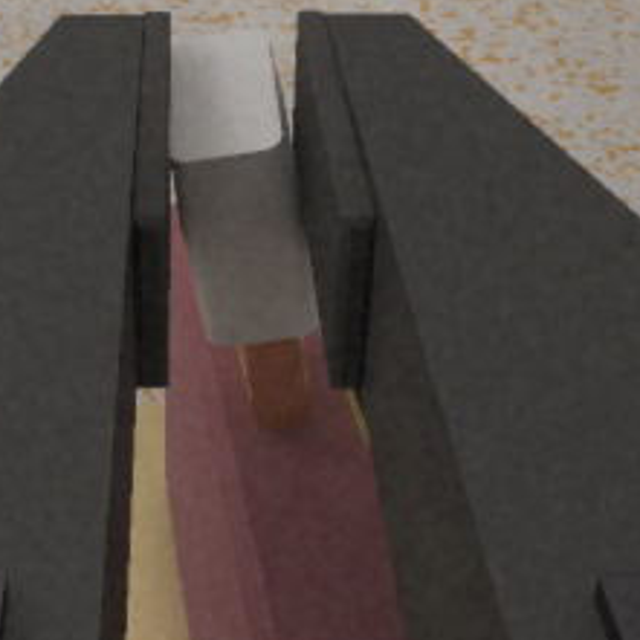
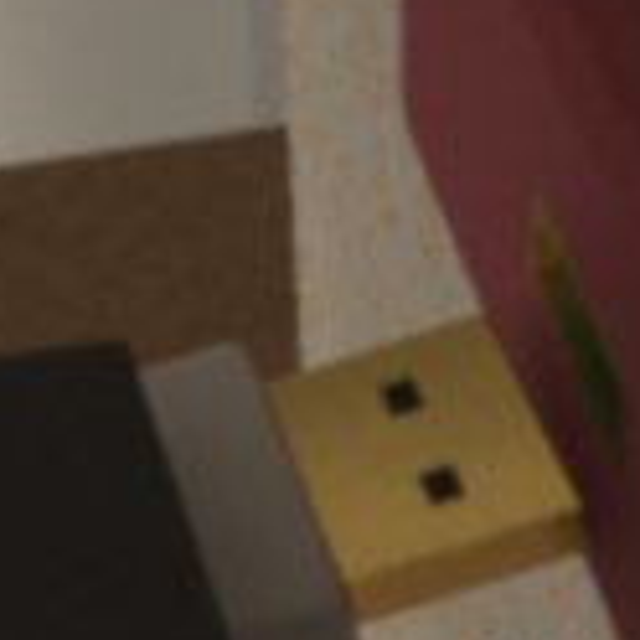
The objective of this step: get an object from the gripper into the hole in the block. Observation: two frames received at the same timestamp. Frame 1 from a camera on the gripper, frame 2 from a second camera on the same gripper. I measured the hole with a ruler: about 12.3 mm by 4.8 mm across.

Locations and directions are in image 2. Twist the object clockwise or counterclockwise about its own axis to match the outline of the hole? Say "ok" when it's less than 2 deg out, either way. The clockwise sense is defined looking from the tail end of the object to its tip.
counterclockwise
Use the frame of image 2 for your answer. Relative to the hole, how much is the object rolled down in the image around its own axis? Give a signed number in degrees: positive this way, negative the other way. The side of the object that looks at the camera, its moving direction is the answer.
8
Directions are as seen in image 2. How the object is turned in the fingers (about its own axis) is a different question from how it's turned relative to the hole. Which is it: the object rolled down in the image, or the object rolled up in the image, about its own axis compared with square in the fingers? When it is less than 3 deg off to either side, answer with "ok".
ok
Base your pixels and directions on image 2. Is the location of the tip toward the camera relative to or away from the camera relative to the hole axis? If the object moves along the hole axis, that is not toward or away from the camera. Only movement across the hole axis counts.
away
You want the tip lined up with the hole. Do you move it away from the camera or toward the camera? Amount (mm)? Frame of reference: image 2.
toward, 7.3 mm
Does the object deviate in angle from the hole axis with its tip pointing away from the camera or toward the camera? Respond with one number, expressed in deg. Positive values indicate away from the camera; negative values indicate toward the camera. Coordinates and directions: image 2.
-6
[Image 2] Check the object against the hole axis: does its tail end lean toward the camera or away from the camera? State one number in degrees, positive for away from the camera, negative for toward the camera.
6
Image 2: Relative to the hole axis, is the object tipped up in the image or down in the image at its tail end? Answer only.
down
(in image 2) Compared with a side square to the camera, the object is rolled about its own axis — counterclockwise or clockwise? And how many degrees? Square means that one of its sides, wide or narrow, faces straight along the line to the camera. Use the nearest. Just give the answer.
counterclockwise, 30 deg
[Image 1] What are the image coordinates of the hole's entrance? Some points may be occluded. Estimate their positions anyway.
(380, 387)
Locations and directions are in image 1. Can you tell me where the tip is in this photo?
(279, 372)
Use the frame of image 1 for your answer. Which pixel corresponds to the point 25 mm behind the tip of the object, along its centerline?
(230, 136)
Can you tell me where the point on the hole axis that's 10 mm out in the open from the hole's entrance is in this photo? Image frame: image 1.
(389, 291)
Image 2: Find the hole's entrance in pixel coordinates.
(579, 332)
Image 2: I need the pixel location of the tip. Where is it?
(538, 427)
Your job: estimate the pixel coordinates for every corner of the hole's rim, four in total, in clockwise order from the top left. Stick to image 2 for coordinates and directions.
(540, 205), (627, 395), (621, 466), (536, 275)
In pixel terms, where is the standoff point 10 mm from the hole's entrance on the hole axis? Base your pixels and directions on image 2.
(365, 362)
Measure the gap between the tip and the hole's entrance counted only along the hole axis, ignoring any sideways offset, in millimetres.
1.1 mm
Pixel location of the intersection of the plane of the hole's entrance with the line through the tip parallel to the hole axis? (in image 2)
(561, 424)
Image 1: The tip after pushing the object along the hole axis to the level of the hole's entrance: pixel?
(279, 382)
